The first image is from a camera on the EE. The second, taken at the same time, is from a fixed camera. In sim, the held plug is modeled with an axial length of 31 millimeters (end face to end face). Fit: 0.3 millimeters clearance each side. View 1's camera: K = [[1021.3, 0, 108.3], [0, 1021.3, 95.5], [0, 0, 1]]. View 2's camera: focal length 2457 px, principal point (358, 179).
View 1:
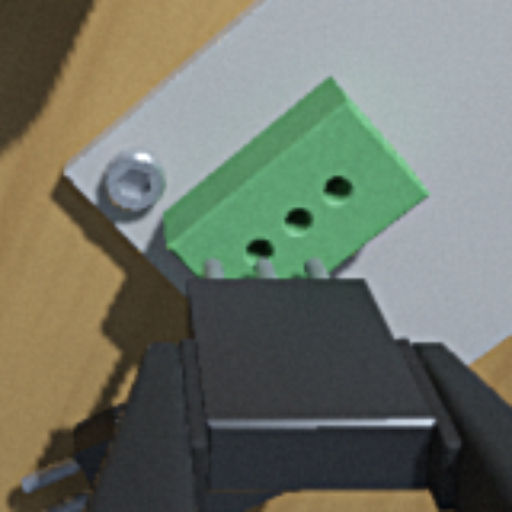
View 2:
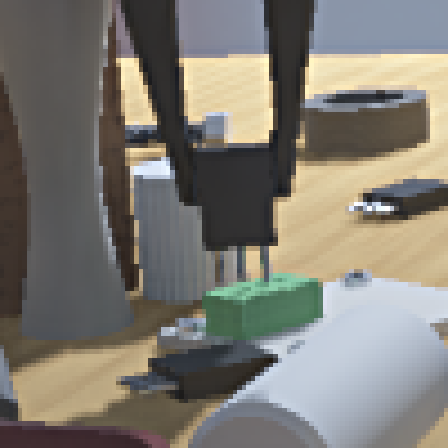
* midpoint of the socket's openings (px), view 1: (298, 222)
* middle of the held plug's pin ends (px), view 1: (262, 267)
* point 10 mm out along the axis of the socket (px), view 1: (316, 267)
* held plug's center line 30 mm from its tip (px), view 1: (317, 454)
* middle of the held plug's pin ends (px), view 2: (243, 282)
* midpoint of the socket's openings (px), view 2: (261, 285)
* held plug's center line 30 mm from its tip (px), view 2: (232, 148)
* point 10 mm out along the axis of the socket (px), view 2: (257, 242)
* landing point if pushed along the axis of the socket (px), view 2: (244, 291)
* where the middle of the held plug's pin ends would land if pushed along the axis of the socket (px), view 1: (260, 257)
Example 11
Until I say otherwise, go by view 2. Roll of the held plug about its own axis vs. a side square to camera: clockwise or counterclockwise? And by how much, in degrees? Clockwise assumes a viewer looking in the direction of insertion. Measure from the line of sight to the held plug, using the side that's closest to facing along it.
Unclear from this view: somewhere between 20° clockwise and 18° counterclockwise. A closer look or another angle would help.
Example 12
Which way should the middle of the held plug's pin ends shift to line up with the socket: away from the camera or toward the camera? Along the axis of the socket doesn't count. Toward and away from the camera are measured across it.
away
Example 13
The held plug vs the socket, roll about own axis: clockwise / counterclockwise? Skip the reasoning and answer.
clockwise
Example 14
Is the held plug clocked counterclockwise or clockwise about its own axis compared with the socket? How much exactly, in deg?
clockwise, 42°
